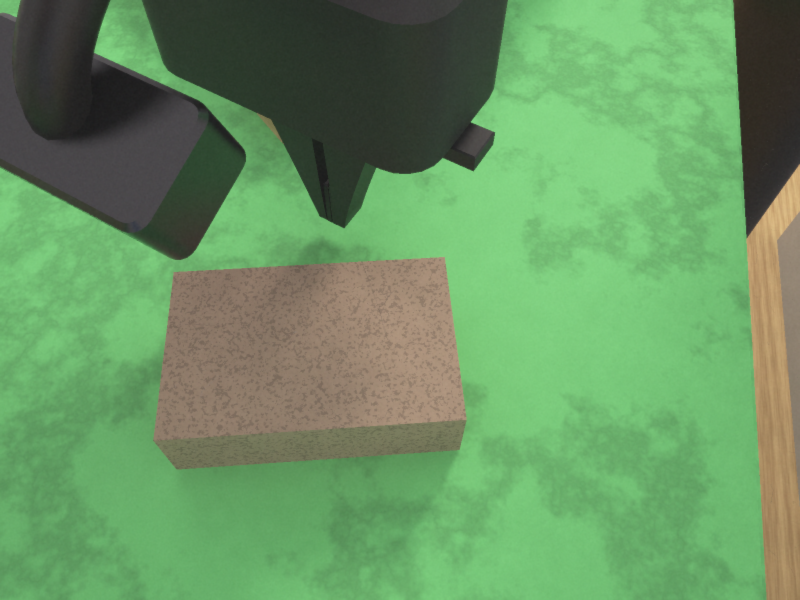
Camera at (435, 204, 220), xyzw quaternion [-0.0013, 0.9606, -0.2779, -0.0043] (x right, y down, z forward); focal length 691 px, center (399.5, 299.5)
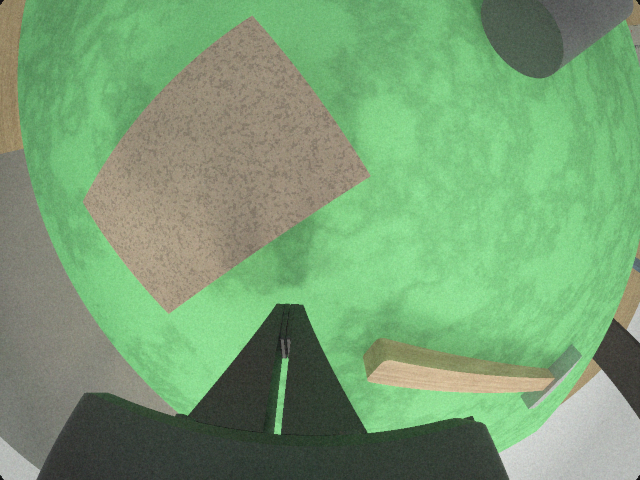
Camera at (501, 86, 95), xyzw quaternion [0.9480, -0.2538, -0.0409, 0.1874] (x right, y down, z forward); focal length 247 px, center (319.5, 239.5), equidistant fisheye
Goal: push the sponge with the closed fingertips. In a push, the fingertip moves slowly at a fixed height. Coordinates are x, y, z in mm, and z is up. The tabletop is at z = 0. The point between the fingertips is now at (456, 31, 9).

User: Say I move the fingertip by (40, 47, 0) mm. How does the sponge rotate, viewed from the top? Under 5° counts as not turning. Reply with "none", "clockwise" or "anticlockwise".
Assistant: anticlockwise

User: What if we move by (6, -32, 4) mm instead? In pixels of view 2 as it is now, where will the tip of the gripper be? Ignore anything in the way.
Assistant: (336, 356)

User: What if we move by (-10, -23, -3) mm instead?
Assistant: (299, 347)

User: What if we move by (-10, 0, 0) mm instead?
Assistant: (271, 322)
